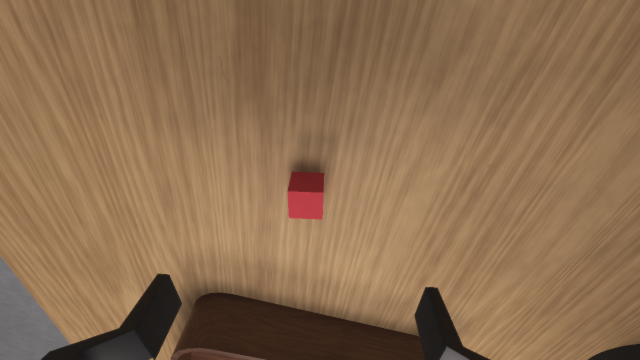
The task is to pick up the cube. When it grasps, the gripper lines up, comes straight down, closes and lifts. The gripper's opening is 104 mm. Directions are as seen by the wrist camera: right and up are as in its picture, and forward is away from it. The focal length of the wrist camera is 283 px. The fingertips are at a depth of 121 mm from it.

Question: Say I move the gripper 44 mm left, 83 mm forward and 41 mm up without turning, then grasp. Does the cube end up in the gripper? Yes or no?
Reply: No

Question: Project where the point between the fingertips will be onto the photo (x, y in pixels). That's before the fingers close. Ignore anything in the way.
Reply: [245, 191]

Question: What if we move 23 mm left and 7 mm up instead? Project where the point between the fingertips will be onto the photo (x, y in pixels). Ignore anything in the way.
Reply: [243, 279]

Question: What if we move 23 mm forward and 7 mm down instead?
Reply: [300, 291]

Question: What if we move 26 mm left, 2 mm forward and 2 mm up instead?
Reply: [237, 289]

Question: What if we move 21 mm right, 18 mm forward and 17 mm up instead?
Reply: [343, 245]

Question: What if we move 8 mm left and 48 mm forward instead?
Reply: [289, 262]

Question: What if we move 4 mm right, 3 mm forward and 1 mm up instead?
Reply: [306, 290]
